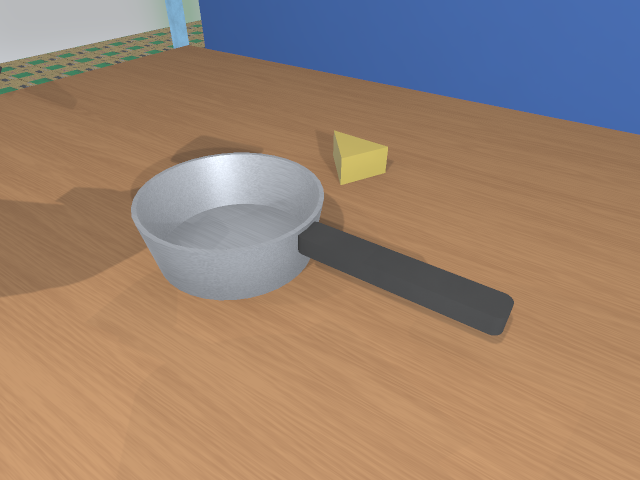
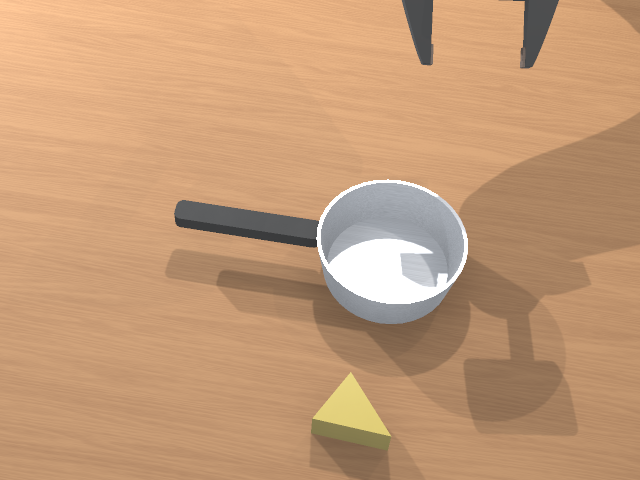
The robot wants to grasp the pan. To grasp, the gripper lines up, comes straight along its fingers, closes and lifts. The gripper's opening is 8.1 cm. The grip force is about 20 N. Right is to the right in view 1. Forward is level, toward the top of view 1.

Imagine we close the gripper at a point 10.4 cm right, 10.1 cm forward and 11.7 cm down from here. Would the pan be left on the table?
Yes
